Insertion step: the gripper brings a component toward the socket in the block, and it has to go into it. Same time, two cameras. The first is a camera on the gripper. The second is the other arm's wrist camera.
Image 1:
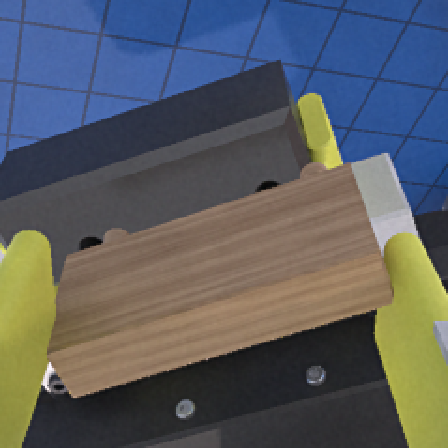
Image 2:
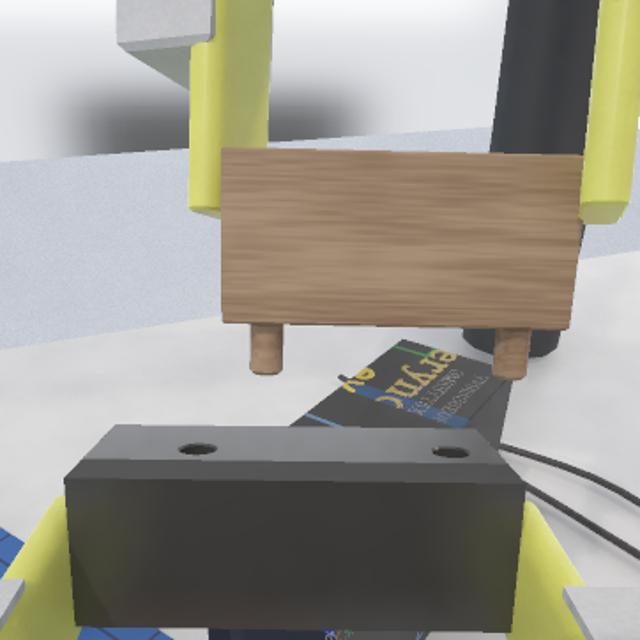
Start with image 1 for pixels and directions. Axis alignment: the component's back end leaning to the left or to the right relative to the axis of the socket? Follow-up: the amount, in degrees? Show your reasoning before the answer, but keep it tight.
Leading end at (213, 206)
30 mm back along its center line: (216, 316)
If it were straight, that would be at (213, 315)
The difference has a component of 3.0 px to the right
At about 6.73 px/mm, that's 3.0 / 6.73 = 0.4 mm
Its back end leans asin(0.4 / 30) = 1° that way, so its leading end points to the left
=> 1° right
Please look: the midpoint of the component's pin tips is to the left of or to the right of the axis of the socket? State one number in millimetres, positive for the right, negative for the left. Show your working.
Leading end at (213, 206), socket at (179, 221)
Gap along the axis ≈ 10.3 mm
Pushed straight in, it lands at (213, 177)
Its miss has a component of 32.9 px to the right
Scale that way ≈ 5.04 px/mm
Offset = 32.9 / 5.04 = 6.5 mm
=> +6.5
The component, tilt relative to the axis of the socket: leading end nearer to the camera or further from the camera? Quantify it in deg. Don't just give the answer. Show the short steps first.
If it were straight, the component would be seen about 33° from end-on
It's seen about 33° from end-on
Its back end leans 33 - 33 = 0°
=> 0°
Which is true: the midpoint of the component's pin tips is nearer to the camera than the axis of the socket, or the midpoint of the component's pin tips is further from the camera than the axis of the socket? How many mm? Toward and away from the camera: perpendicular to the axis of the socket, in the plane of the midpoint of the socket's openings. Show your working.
Image 1: leading end at (213, 206), socket at (179, 221)
Image 2: leading end at (387, 375), socket at (324, 450)
Let g be the gap along the axis, d the offset away from image 1's camera, and s the offset to the right in image 1
s ≈ 6.5 mm
In image 1 it looks -3.2 mm out along the axis: 0.56 g + 0.83 d - 0.03 s = -3.2
In image 2 it looks 12.1 mm out along the axis: 0.96 g - 0.28 d - 0.1 s = 12.1
Solving: g = 10.2 mm, d = -10.5 mm
=> 10.5 mm nearer
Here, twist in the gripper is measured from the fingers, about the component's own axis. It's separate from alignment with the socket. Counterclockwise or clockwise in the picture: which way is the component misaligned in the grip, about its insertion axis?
counterclockwise
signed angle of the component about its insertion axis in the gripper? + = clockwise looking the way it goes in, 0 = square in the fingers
-21°
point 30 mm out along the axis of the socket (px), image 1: (172, 321)
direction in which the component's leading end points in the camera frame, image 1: [-0.02, -0.51, 0.86]
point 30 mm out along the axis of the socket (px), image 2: (328, 247)
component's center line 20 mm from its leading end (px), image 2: (395, 245)
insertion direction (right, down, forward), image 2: [-0.01, 0.97, 0.26]
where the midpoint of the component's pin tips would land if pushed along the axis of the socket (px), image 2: (384, 438)
